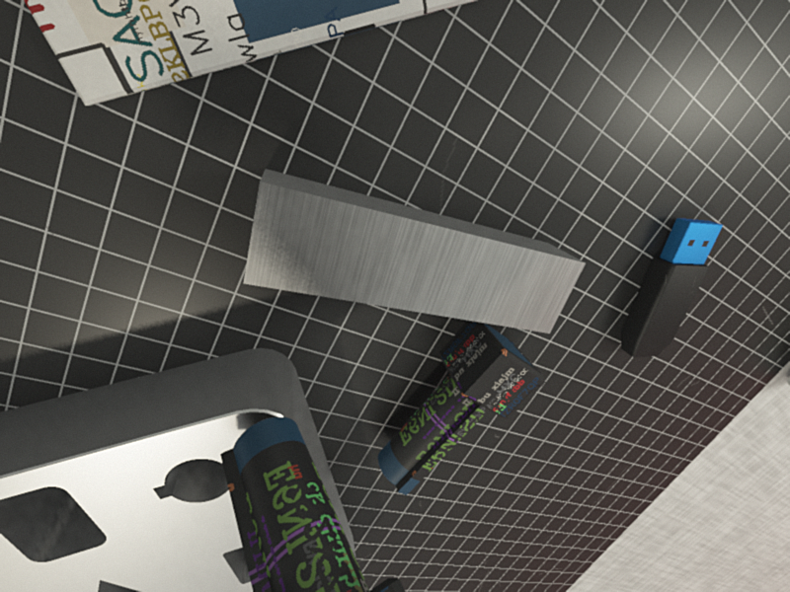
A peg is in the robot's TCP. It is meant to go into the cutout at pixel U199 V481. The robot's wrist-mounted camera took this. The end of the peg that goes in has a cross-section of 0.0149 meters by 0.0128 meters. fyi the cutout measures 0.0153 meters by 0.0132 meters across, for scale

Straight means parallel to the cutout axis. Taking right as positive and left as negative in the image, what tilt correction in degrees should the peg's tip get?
19.6°
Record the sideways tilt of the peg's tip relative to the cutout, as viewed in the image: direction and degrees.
Left, 19.6°
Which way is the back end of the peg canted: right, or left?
It's canted right.
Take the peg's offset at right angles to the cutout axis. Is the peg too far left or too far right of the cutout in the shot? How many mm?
Right, 11 mm
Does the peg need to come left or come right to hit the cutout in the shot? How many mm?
Left, 11 mm
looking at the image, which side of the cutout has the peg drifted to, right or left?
right
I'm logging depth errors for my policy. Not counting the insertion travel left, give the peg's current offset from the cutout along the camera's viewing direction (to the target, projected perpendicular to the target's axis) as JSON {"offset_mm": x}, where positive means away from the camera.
{"offset_mm": -15}
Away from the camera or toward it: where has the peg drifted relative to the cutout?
Toward it
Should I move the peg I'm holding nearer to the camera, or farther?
I should move it farther.
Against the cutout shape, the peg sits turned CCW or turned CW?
CW
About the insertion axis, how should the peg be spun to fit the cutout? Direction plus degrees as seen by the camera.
CCW 9.4°
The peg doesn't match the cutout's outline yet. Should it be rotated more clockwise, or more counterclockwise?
It should be rotated more counterclockwise.
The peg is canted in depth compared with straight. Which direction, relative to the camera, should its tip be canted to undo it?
Away from the camera
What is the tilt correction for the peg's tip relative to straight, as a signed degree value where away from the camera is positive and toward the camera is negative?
+4.6°
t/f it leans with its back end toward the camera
false
